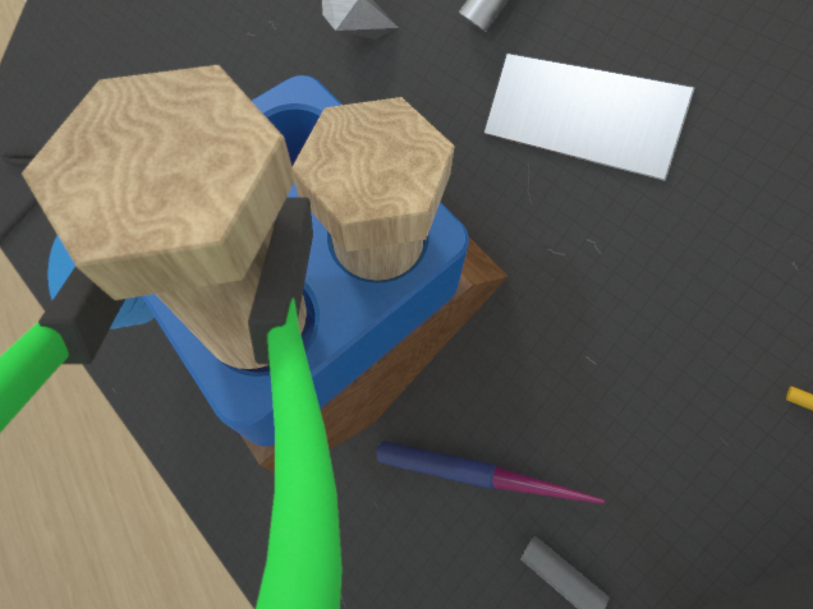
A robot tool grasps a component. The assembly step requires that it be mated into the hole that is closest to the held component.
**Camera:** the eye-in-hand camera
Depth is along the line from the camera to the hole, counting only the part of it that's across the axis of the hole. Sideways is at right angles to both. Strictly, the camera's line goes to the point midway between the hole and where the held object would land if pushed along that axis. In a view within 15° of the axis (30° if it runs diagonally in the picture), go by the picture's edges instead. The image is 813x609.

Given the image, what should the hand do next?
Move the component 1.9 mm right. Then slide it straight in.
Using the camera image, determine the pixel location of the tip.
[254, 316]
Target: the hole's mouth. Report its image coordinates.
[264, 319]
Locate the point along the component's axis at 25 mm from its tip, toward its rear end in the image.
[234, 283]
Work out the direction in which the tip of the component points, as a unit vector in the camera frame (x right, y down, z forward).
[0.00, 0.53, 0.85]
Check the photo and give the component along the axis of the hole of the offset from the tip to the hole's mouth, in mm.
7.5
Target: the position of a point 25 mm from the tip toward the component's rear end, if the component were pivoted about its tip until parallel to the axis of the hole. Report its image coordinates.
[234, 283]
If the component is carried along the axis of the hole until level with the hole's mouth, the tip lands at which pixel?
[259, 324]
